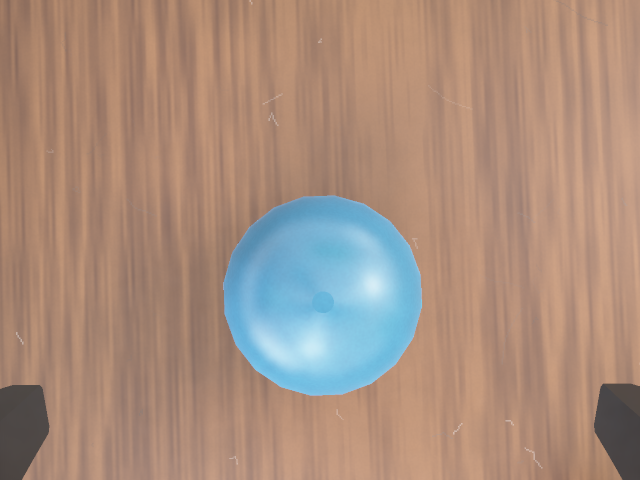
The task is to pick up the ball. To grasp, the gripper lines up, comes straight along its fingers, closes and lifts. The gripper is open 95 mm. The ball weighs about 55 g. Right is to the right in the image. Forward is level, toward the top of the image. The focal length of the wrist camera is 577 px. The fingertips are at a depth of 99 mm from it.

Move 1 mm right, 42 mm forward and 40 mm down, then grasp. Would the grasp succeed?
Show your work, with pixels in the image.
Open fingertips: (129, 189) and (520, 188)
Their height above the table: 53 mm
Way in: clear.
Between the pads: nothing. They close 5 mm to the side of it.
Answer: No

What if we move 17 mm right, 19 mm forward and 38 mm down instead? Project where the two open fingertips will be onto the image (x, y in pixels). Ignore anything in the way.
(194, 286) and (592, 285)

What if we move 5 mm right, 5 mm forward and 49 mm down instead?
(156, 335) and (526, 334)

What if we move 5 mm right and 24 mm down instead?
(121, 377) and (565, 376)

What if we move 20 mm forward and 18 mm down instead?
(88, 284) and (554, 283)

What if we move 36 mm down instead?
(118, 367) and (524, 366)
